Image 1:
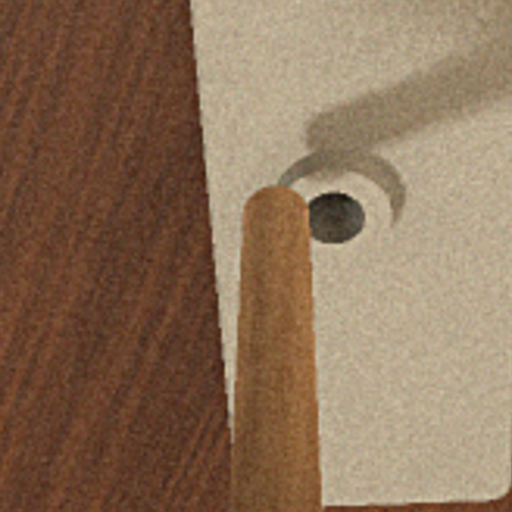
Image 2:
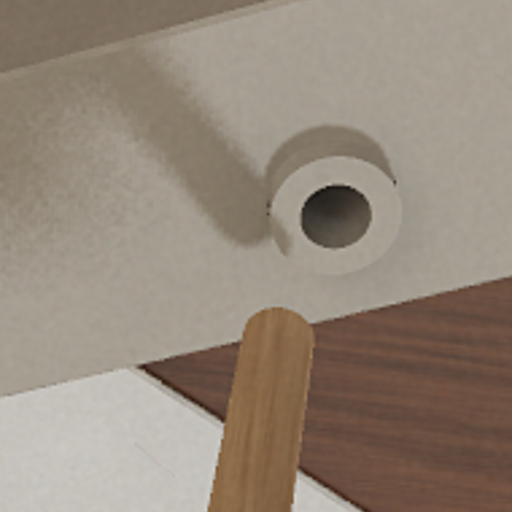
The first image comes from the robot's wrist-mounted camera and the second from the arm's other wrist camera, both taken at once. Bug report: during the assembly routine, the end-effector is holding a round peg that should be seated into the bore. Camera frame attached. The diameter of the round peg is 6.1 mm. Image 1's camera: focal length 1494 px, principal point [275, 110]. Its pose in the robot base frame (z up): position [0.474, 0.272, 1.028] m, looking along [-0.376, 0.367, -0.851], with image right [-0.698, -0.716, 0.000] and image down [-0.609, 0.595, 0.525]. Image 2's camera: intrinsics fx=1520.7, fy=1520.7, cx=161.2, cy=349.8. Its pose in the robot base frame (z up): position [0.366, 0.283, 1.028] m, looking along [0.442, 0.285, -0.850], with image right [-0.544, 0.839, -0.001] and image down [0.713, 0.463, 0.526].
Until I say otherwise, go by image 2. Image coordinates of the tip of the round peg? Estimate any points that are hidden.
[278, 334]
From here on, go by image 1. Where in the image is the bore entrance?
[333, 218]
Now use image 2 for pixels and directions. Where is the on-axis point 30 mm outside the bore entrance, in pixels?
[376, 407]
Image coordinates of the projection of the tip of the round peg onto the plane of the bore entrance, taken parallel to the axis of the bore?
[273, 286]
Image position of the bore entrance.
[335, 217]
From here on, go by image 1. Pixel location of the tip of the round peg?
[275, 212]
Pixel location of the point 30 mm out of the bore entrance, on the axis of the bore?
[345, 433]
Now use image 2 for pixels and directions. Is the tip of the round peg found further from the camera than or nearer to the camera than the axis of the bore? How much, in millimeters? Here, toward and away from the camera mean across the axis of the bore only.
further, 5.9 mm
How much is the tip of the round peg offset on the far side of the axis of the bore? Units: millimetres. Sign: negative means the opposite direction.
5.9
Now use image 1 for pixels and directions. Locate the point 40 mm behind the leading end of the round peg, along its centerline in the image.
[275, 480]
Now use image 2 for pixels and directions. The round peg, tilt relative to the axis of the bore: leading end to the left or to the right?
right
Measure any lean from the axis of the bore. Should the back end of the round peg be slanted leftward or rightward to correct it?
It should be slanted rightward.
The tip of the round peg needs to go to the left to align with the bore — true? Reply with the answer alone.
no
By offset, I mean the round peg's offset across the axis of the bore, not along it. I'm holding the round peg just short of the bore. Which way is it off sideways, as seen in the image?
Left.
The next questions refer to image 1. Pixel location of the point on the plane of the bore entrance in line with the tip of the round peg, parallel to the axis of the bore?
[275, 162]
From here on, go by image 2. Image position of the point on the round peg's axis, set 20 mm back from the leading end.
[255, 478]
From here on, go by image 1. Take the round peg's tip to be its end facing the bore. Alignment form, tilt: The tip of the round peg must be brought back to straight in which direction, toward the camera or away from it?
The tip must be brought back 9° toward the camera.
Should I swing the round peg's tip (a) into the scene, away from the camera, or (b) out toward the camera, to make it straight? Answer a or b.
b
